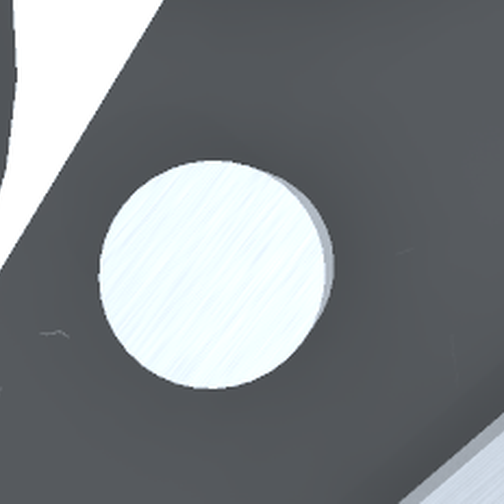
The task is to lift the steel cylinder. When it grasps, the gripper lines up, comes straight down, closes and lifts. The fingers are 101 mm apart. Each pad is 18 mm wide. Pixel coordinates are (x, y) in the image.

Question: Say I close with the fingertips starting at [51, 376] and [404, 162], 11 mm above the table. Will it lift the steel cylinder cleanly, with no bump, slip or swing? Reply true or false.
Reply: true
